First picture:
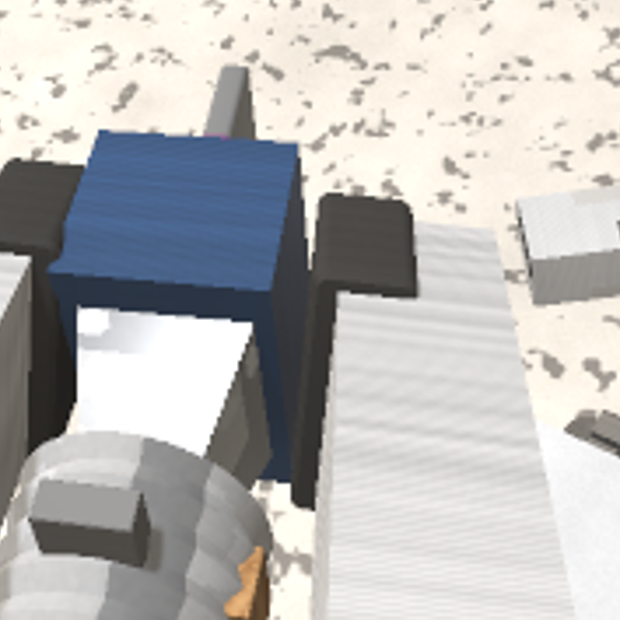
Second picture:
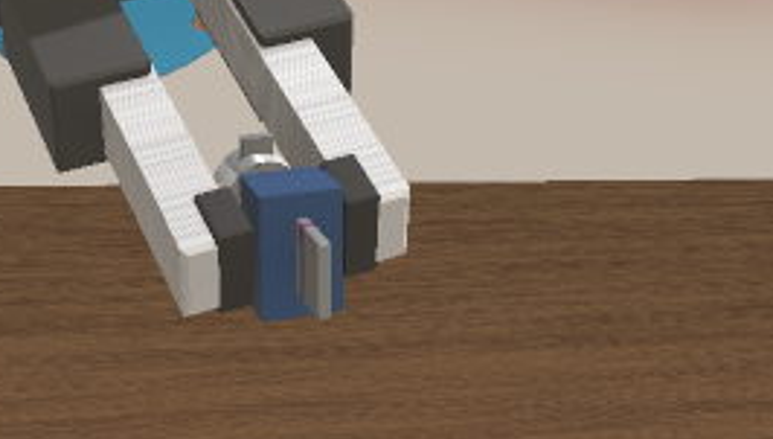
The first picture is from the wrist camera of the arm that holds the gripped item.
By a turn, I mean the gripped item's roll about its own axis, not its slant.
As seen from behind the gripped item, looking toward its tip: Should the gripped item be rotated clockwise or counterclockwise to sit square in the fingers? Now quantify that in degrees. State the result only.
Clockwise, 7°
